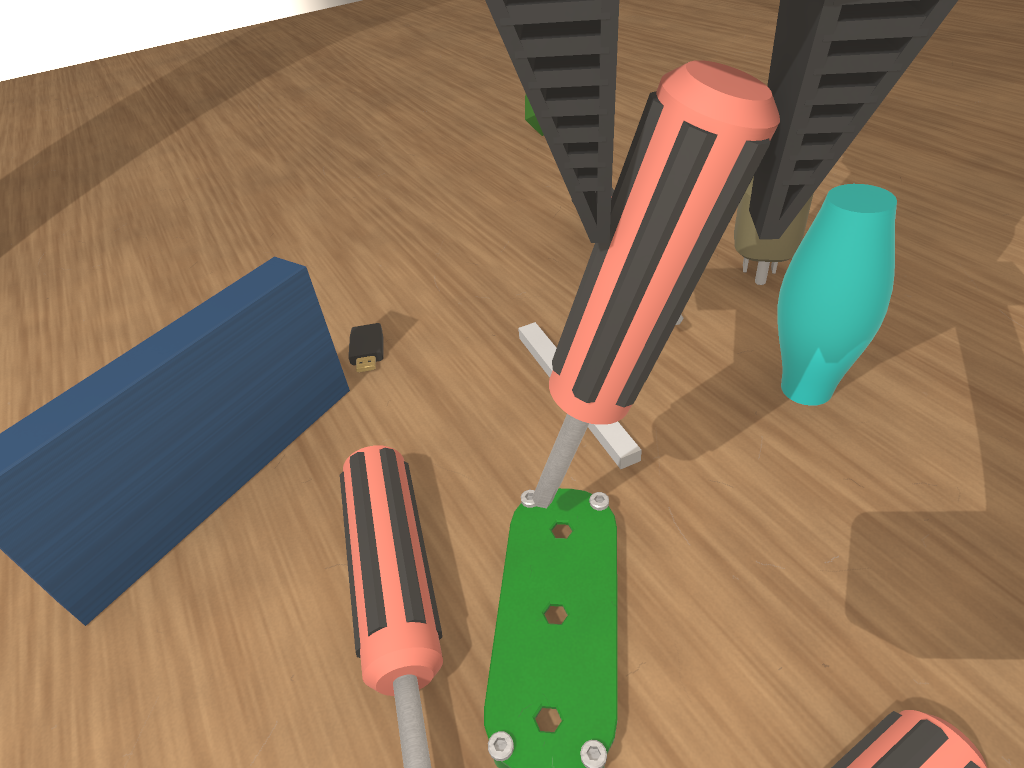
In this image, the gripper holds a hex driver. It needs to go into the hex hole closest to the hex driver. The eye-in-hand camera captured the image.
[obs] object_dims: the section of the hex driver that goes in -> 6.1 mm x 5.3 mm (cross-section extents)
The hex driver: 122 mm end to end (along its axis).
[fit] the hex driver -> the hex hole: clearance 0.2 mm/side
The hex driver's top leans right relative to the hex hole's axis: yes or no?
Yes

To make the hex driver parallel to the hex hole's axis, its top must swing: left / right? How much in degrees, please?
Left, 18 deg

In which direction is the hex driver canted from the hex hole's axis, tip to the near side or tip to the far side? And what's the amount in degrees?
Far side, 4 deg

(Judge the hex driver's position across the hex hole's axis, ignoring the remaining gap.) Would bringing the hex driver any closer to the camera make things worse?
No

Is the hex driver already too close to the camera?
No

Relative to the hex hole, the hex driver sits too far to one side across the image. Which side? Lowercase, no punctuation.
left

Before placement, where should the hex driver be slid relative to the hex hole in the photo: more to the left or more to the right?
It should be slid more to the right.

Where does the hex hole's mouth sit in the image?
(561, 529)

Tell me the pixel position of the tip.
(541, 500)

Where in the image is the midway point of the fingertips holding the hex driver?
(680, 226)

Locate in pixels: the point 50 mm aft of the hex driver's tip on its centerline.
(593, 384)

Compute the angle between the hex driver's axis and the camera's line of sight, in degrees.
37 deg

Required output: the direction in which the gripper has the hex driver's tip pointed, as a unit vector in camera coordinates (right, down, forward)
[-0.21, 0.68, 0.70]

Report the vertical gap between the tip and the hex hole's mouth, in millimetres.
13.3 mm

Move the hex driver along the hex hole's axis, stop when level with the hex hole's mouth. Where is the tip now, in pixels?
(544, 527)

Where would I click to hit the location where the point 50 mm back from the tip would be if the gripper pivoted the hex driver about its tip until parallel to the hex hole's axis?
(529, 372)
